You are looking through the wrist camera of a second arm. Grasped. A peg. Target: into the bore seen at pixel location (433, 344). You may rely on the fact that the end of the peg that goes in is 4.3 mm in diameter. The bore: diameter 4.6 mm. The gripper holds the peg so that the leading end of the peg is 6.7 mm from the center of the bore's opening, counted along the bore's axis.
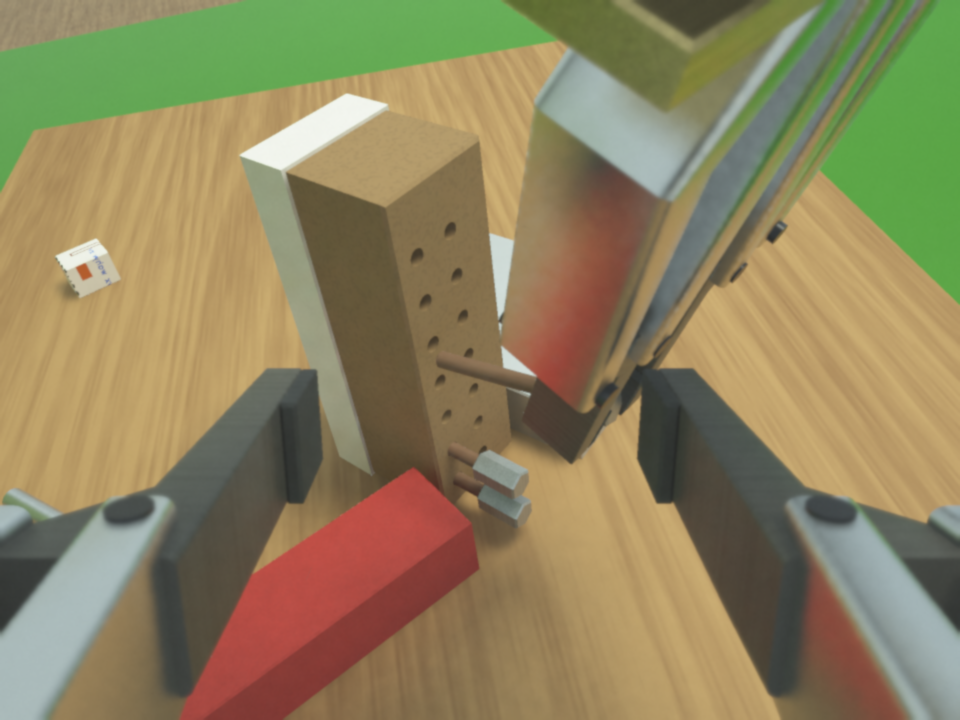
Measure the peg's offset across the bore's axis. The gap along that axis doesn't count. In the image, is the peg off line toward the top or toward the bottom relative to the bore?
Toward the bottom

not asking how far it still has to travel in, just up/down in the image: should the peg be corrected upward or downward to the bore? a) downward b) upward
b

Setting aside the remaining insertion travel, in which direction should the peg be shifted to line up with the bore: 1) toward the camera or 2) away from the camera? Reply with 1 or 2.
2

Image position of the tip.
(440,359)

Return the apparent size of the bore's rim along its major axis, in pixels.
18

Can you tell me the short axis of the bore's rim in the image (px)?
10

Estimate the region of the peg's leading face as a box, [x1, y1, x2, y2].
[435, 350, 445, 367]

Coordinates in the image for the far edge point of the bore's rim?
(437,346)

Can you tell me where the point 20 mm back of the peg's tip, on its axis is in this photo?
(508,378)

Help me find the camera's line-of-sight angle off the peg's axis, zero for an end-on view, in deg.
58

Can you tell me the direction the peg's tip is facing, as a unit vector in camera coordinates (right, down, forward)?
[-0.84, -0.23, 0.49]

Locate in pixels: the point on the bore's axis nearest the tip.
(452,353)

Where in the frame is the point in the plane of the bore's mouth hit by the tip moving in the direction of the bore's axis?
(420,350)
